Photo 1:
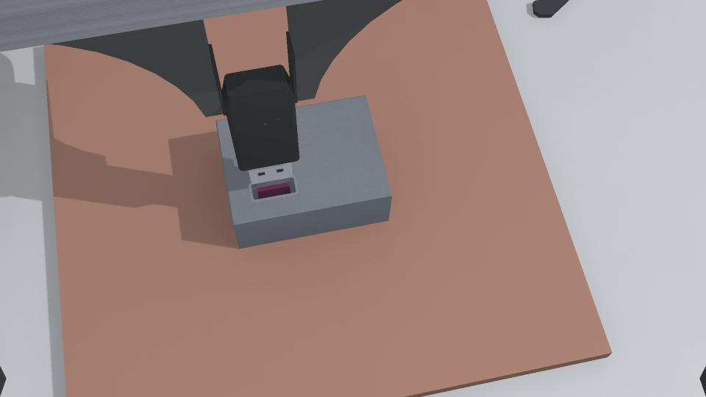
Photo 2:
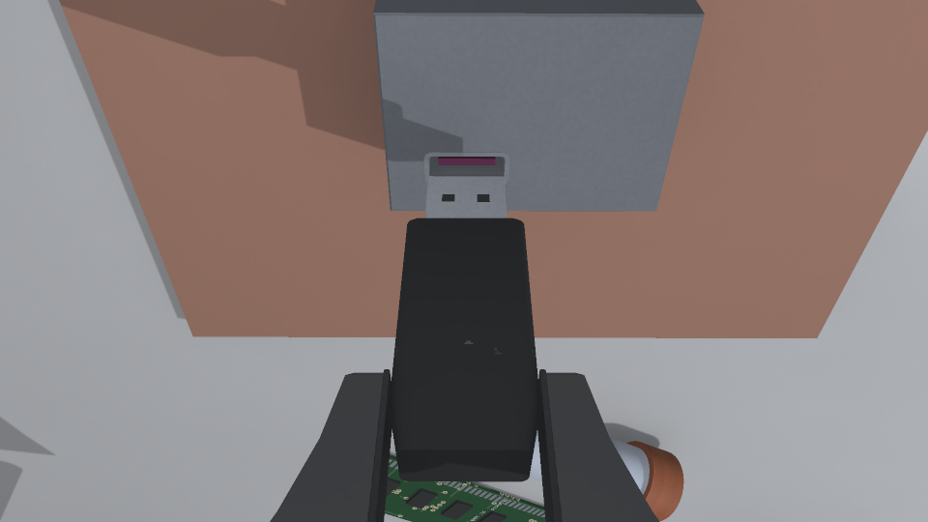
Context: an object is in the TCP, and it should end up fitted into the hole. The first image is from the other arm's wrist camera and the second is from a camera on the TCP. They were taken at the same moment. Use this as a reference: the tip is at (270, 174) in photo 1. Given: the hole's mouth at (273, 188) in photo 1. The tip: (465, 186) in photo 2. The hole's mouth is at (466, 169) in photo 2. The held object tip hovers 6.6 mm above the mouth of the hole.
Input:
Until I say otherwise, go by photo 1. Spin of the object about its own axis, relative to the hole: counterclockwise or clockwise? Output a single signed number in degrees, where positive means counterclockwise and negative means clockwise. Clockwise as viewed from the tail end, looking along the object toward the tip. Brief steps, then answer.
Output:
Across its tip, its midline runs from (250, 178) to (291, 170)
Matched to the hole, that would run from (250, 178) to (291, 170)
So it's rolled about 0°
Answer: 0

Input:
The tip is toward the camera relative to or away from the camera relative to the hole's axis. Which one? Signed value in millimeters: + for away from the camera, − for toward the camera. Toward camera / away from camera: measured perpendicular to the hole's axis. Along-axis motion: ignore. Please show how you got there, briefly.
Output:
Photo 1: tip at (270, 174), hole at (273, 188)
Photo 2: tip at (465, 186), hole at (466, 169)
Let g be the gap along the axis, d the offset away from photo 1's camera, and s the offset to the right in photo 1
s ≈ -0.2 mm
In photo 1 it looks 4.1 mm out along the axis: 0.45 g + 0.89 d = 4.1
In photo 2 it looks 2.8 mm out along the axis: 0.57 g - 0.82 d + 0.04 s = 2.8
Solving: g = 6.7 mm, d = 1.2 mm
Answer: 1.2

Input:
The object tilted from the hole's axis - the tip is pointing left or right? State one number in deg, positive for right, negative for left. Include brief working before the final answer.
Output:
Tip at (270, 174)
30 mm back along its center line: (262, 121)
If it were straight, that would be at (262, 119)
The difference has a component of 0.5 px left
At about 3.95 px/mm, that's 0.5 / 3.95 = 0.1 mm
Its tail end leans asin(0.1 / 30) = 0° that way
Answer: 0

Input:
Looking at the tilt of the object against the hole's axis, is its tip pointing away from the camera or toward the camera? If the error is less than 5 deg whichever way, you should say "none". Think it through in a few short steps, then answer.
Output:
Tip at (270, 174)
30 mm back along its center line: (262, 121)
If it were straight, that would be at (262, 119)
The difference has a component of 2.0 px toward the camera
At about 3.36 px/mm, that's 2.0 / 3.36 = 0.6 mm
Its tail end leans asin(0.6 / 30) = 1° that way, so its tip points away from the camera
Answer: none
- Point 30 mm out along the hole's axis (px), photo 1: (266, 136)
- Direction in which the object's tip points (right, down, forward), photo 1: [-0.02, 0.42, 0.91]
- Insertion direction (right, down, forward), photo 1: [-0.02, 0.44, 0.90]
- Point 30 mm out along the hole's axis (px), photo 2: (467, 297)
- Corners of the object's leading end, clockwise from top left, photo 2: (427, 175), (504, 175), (503, 197), (428, 197)
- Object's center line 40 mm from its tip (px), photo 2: (464, 396)
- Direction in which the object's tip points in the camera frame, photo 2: [0.00, -0.69, 0.73]
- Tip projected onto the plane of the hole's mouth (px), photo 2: (465, 162)
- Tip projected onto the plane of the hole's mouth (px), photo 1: (272, 184)
